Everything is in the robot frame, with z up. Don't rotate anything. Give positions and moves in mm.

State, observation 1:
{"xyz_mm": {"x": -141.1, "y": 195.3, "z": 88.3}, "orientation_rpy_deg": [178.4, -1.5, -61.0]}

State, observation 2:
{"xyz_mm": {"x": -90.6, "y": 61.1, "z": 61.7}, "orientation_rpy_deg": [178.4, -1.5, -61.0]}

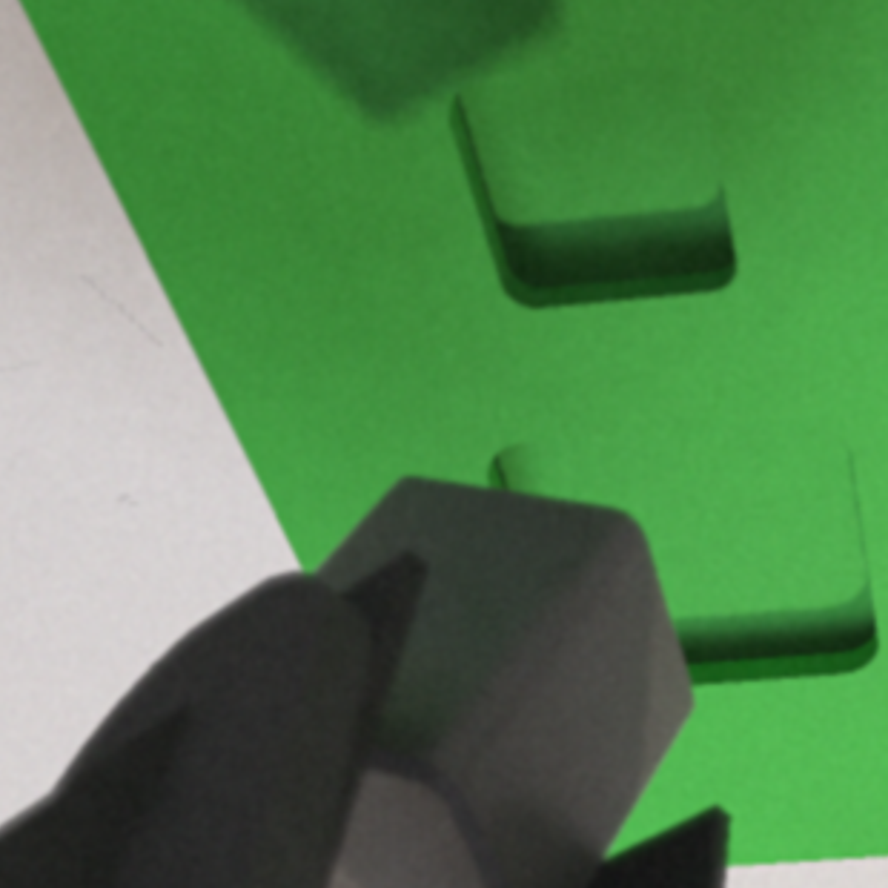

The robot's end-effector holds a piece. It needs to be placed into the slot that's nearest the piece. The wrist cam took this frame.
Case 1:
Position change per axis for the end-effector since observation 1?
{"x": 50.5, "y": -134.2, "z": -26.6}
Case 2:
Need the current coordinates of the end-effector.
{"x": -90.6, "y": 61.1, "z": 61.7}
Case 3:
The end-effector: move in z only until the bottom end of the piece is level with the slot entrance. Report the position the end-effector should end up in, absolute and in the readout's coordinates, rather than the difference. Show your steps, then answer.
Now at {"x": -90.6, "y": 61.1, "z": 61.7}
Move by {"x": 0.0, "y": 0.0, "z": -31.3}
x: -90.6 + 0.0 = -90.6
y: 61.1 + 0.0 = 61.1
z: 61.7 - 31.3 = 30.4
Final answer: {"x": -90.6, "y": 61.1, "z": 30.4}
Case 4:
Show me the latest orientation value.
[178.4, -1.5, -61.0]
